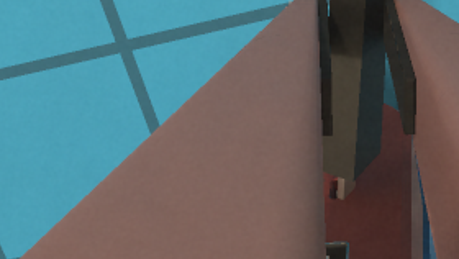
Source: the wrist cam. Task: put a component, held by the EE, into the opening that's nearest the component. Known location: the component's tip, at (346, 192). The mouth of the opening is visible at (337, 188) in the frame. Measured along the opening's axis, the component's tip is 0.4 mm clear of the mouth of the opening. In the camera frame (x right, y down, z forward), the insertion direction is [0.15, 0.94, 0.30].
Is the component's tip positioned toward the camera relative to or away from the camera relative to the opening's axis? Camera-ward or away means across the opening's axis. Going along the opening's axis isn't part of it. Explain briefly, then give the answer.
Tip at (346, 192), opening at (337, 188)
Gap along the axis ≈ 0.4 mm
Pushed straight in, it lands at (346, 194)
Its miss has a component of 8.1 px toward the camera
Scale that way ≈ 3.72 px/mm
Offset = 8.1 / 3.72 = 2.2 mm
Answer: toward
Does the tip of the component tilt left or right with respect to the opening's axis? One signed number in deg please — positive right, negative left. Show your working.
Tip at (346, 192)
30 mm back along its center line: (358, 13)
If it were straight, that would be at (316, 16)
The difference has a component of 41.8 px right
At about 6.86 px/mm, that's 41.8 / 6.86 = 6.1 mm
Its rear end leans asin(6.1 / 30) = 12° that way, so its tip points left
Answer: -12
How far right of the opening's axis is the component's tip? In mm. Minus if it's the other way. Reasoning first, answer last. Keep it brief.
Tip at (346, 192), opening at (337, 188)
Gap along the axis ≈ 0.4 mm
Pushed straight in, it lands at (346, 194)
Its miss has a component of 8.0 px right
Scale that way ≈ 6.43 px/mm
Offset = 8.0 / 6.43 = 1.2 mm
Answer: 1.2
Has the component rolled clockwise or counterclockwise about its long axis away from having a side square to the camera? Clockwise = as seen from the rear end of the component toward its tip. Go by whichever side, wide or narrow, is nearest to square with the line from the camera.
clockwise
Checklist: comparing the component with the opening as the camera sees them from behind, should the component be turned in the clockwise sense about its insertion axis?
No
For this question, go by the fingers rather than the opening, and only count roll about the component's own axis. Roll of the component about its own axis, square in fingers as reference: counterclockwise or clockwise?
clockwise
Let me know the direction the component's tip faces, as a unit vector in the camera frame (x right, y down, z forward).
[-0.06, 0.95, 0.29]
